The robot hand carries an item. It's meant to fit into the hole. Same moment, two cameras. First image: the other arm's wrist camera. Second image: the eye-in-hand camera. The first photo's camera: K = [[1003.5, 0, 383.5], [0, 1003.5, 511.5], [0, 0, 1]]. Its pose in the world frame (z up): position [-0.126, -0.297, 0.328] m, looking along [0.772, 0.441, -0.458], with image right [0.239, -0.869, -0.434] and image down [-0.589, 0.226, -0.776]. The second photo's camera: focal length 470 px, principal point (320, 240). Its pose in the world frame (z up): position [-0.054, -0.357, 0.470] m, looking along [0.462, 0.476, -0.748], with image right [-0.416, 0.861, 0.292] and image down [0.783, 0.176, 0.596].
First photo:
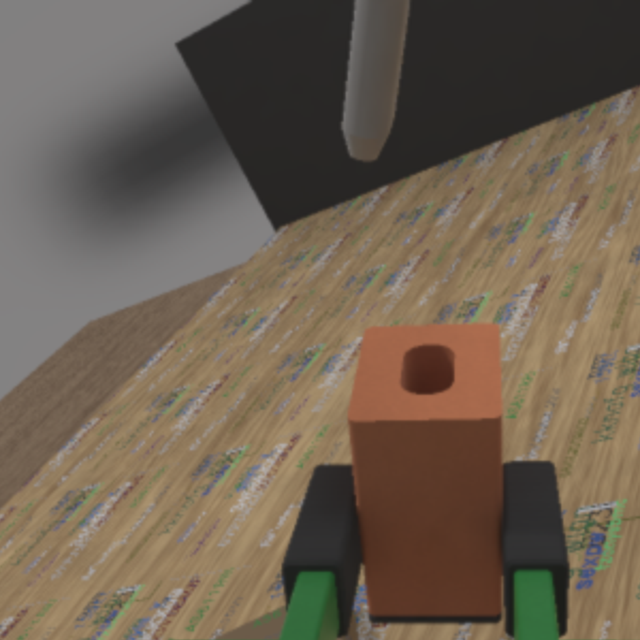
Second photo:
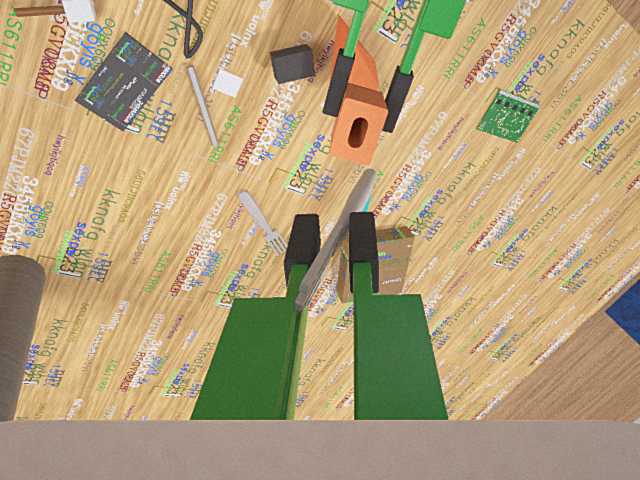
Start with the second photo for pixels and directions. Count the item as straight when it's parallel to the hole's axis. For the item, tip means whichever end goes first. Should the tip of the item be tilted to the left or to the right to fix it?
The tip should be tilted to the left.

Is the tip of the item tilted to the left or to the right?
The tip is tilted to the right.

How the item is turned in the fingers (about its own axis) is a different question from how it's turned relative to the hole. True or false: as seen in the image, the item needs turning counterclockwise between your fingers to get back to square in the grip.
True

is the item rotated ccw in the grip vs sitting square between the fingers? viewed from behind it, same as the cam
no

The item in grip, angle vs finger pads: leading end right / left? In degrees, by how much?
11° right

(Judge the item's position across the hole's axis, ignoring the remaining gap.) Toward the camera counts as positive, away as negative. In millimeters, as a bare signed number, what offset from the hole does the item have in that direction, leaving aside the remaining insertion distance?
-14

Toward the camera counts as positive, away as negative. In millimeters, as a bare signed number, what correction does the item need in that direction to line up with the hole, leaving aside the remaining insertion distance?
14

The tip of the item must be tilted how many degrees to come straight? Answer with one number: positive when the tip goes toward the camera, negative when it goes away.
+6°

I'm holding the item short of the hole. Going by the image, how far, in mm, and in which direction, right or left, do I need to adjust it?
3 mm, left

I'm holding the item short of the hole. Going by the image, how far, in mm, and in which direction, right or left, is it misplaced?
3 mm, right

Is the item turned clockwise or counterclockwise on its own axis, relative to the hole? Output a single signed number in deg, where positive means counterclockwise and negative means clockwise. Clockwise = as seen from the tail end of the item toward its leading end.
-1
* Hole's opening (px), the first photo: (428, 368)
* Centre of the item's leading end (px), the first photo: (365, 150)
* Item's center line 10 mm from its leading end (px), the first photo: (374, 76)
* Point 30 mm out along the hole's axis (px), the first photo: (417, 164)
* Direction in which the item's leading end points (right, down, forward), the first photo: [-0.13, 0.77, 0.62]
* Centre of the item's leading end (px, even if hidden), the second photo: (368, 180)
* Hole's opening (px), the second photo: (357, 132)
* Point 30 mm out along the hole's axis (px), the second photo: (358, 152)
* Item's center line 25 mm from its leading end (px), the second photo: (358, 198)
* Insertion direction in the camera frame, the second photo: [0.06, -0.48, 0.87]
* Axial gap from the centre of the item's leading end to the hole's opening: 29 mm
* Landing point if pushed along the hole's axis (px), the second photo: (366, 159)
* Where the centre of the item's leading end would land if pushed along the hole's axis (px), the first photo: (380, 334)

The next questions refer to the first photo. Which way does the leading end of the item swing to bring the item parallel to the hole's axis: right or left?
Right

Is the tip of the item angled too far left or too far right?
Too far left
